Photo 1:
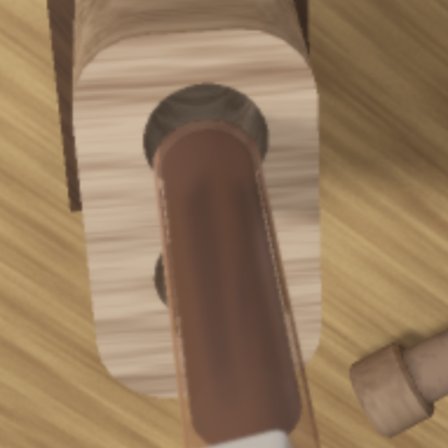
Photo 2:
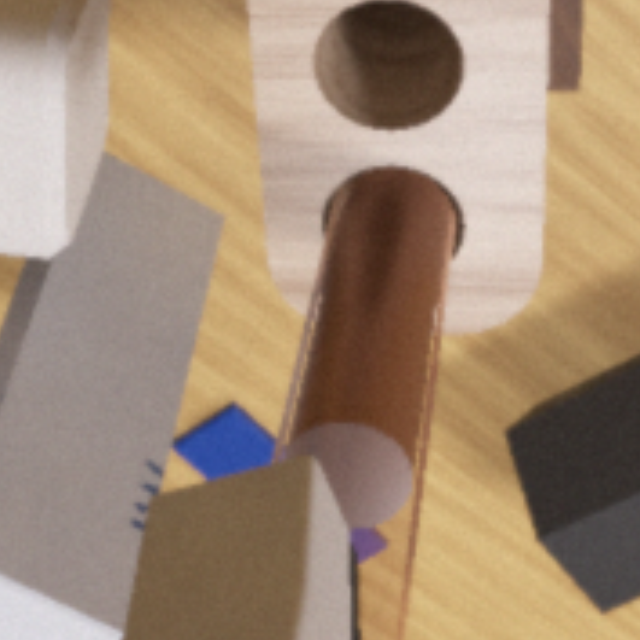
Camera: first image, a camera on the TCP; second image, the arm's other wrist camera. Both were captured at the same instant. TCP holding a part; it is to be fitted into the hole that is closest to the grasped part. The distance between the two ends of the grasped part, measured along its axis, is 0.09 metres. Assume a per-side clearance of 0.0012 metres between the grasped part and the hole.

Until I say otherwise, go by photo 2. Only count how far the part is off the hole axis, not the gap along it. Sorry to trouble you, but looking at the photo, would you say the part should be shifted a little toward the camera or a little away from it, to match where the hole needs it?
away
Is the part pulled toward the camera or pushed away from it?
pulled
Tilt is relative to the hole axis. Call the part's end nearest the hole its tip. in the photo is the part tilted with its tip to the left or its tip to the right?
right
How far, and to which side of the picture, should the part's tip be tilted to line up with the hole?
2° to the left
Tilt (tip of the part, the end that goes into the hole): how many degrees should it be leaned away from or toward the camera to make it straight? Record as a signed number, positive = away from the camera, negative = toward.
-5°
